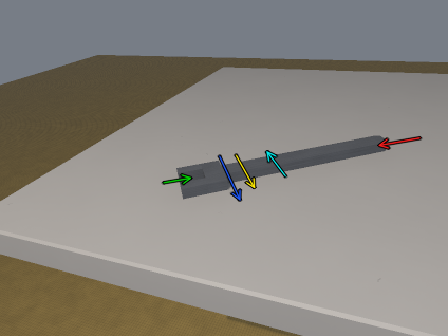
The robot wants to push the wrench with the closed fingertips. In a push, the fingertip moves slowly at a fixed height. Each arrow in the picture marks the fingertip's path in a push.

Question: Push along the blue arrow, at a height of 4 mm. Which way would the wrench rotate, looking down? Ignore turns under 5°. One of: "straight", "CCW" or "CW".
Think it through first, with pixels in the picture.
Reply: The push goes from (219, 156) to (239, 199).
In the picture, it goes mostly down.
The center of mass is at (279, 163).
The push's line passes left of the center of mass.
Pushing down, left of the center of mass, turns it counterclockwise.
Answer: CCW
